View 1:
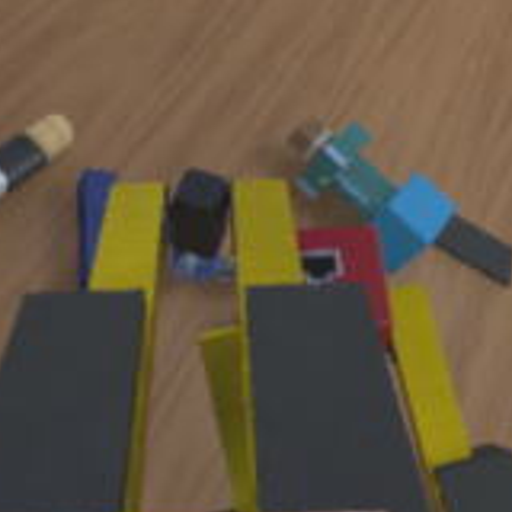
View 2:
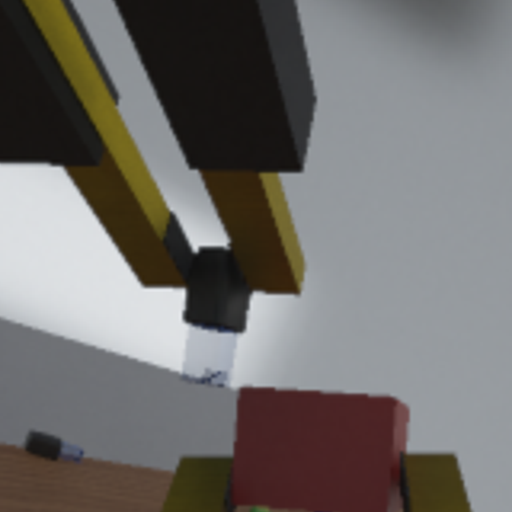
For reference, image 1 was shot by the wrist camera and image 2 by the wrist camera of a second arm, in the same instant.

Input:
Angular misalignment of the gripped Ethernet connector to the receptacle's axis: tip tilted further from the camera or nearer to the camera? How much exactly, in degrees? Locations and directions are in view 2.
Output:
further, 1 degree
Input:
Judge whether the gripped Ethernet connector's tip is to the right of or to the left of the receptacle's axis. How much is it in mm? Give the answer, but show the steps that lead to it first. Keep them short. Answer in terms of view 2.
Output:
Tip at [205, 384], receptacle at [332, 397]
Gap along the axis ≈ 1.1 mm
Pushed straight in, it lands at [204, 388]
Its miss has a component of 128.2 px to the left
Scale that way ≈ 3.81 px/mm
Offset = 128.2 / 3.81 = 33.6 mm
Final answer: left, 33.6 mm
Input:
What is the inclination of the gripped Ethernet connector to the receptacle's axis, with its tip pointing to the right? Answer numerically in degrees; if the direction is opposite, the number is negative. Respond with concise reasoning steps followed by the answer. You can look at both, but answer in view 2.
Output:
Tip at [205, 384]
30 mm back along its center line: [222, 272]
If it were straight, that would be at [213, 271]
The difference has a component of 9.0 px to the right
At about 3.83 px/mm, that's 9.0 / 3.83 = 2.3 mm
Its tail end leans asin(2.3 / 30) = 4° that way, so its tip points to the left
Final answer: -4
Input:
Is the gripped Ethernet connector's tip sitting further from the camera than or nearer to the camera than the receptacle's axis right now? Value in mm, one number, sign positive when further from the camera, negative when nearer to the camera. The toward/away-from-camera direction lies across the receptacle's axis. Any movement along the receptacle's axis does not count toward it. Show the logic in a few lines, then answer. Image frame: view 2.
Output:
View 2: tip at [205, 384], receptacle at [332, 397]
View 1: tip at [196, 268], receptacle at [317, 263]
Let g be the gap along the axis, d the offset away from view 2's camera, and s the offset to the right in view 2
s ≈ -33.7 mm
In view 2 it looks 0.7 mm out along the axis: 1.0 g - 0.06 d = 0.7
In view 1 it looks -5.8 mm out along the axis: 0.57 g + 0.73 d + 0.38 s = -5.8
Solving: g = 1.2 mm, d = 8.6 mm
Final answer: 8.6
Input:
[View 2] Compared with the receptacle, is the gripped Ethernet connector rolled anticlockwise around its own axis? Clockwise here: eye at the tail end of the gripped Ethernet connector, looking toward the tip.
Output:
no
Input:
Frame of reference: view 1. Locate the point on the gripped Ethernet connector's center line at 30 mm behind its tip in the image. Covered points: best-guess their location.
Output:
[200, 201]
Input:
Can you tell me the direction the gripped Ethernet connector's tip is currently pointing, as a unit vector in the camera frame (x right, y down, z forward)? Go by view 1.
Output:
[-0.08, 0.62, 0.78]
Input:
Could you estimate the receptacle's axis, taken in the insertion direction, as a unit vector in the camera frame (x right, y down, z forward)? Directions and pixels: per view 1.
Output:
[0.00, 0.62, 0.78]
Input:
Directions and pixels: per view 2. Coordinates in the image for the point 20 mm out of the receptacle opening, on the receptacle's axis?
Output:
[338, 321]
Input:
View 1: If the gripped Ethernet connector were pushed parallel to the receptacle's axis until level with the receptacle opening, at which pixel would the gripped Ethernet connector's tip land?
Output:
[196, 270]
